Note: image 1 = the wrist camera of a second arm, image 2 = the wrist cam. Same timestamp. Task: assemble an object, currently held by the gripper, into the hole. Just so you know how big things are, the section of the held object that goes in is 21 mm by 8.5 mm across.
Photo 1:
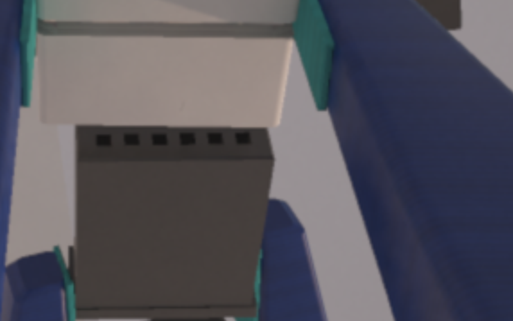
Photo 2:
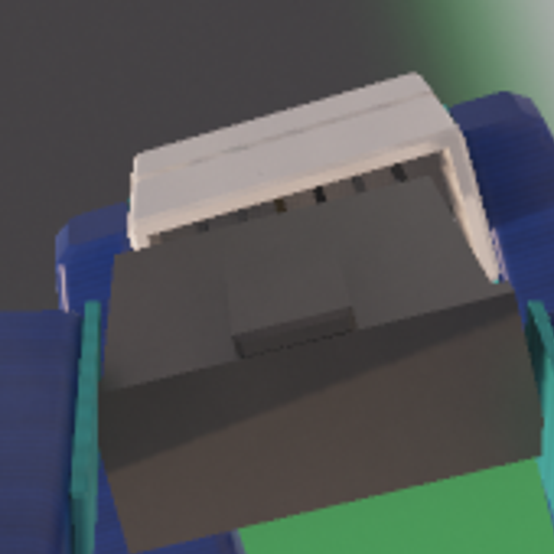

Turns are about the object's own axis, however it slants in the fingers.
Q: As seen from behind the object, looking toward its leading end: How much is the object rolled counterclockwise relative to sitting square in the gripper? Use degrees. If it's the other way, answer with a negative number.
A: 14
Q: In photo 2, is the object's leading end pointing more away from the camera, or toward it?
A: Away
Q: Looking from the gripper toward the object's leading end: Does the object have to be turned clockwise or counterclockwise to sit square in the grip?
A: Clockwise
